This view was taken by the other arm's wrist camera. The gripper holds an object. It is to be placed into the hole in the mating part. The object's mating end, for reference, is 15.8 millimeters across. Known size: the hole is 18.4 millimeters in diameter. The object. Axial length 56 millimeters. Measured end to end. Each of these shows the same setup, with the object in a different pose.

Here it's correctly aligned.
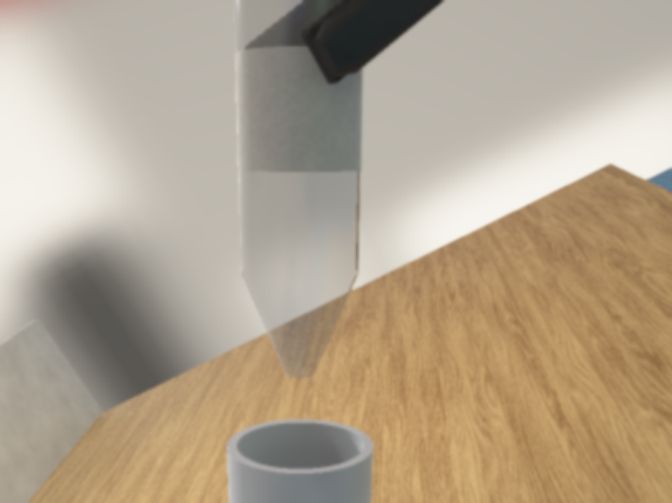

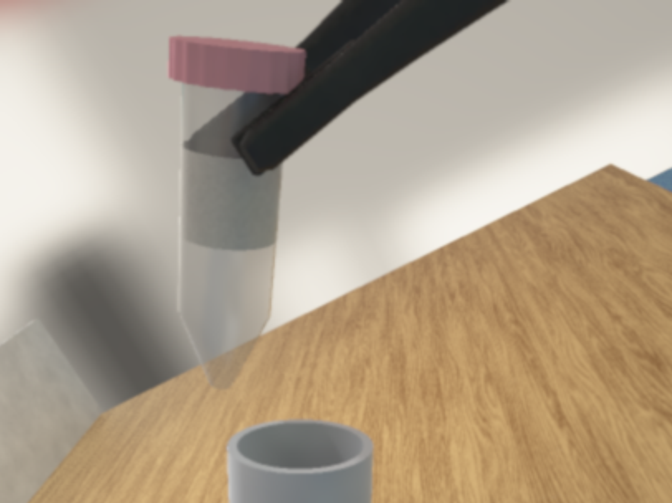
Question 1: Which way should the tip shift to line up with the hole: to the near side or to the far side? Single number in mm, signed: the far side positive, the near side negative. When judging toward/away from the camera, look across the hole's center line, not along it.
-29

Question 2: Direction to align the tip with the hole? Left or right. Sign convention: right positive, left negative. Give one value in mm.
12

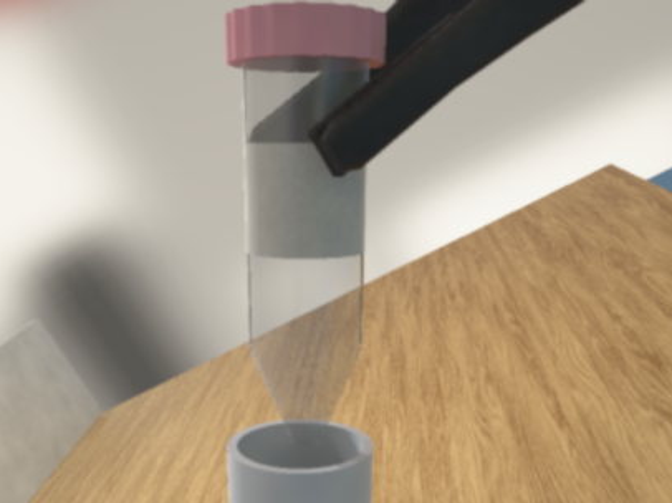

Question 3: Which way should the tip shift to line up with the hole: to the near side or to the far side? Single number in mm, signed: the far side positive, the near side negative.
-1

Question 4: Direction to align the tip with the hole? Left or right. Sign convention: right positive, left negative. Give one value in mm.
-1

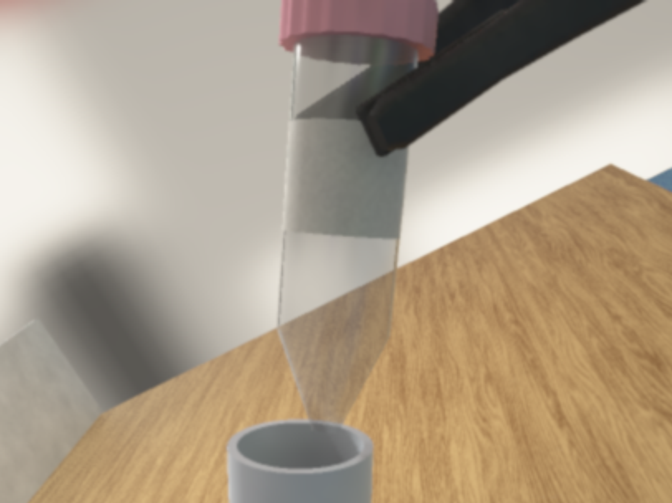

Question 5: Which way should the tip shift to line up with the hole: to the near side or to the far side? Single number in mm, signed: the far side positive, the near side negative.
0

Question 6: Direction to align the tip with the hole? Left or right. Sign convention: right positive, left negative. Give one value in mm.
-4

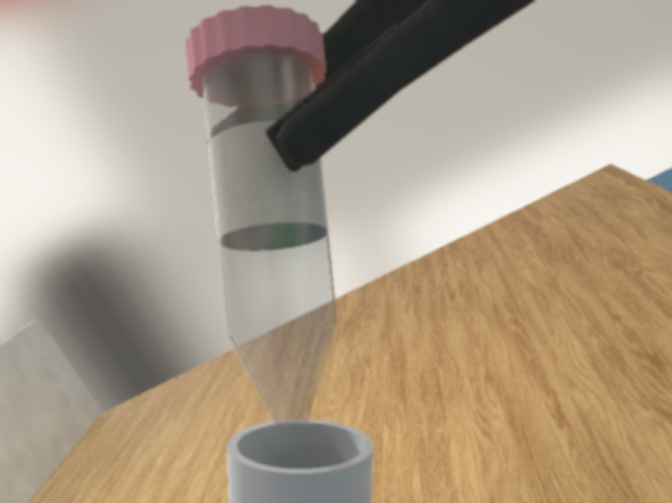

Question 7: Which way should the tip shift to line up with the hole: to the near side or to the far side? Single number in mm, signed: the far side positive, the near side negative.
1

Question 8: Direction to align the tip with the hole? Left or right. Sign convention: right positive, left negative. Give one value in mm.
1

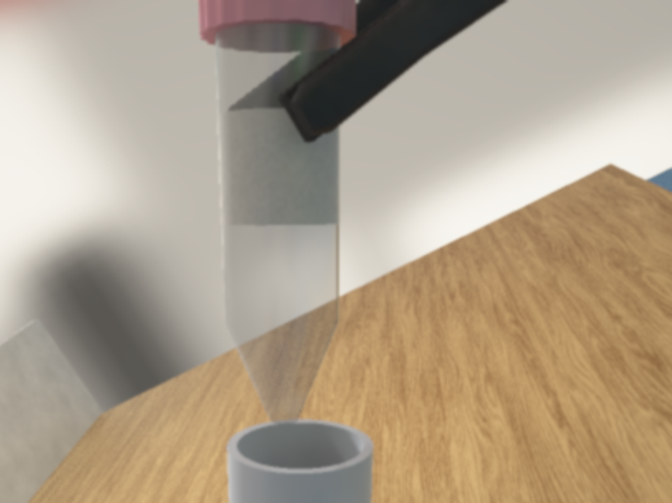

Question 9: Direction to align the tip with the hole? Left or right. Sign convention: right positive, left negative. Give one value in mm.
2

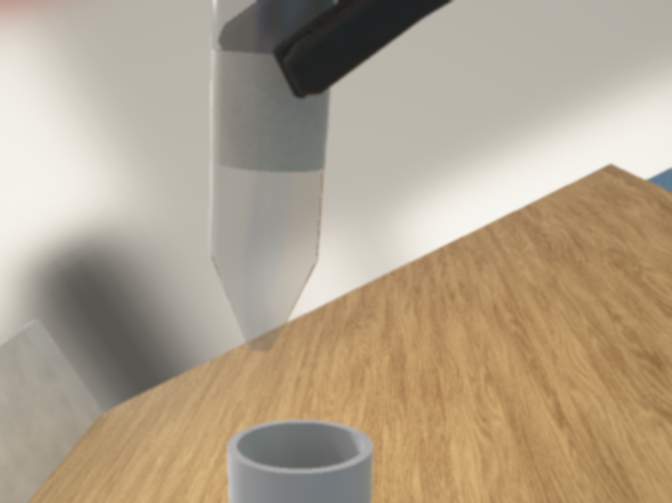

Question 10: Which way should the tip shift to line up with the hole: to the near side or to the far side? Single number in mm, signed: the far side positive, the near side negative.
-11

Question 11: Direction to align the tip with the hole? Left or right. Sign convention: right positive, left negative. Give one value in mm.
6

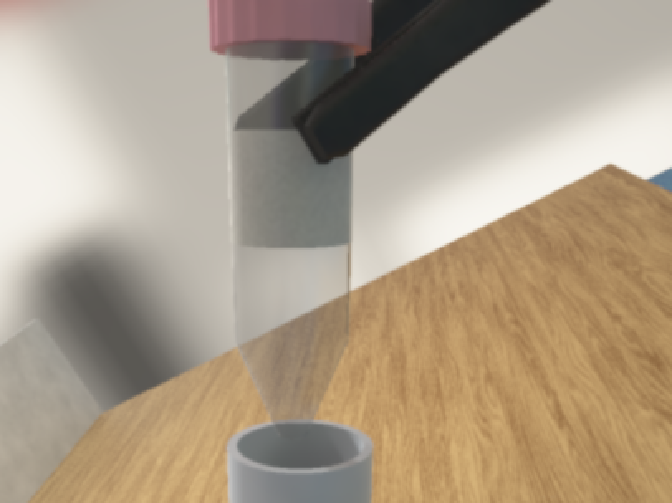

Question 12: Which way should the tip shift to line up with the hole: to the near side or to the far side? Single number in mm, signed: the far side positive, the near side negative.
0

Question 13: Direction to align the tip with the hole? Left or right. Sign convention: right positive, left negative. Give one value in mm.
1
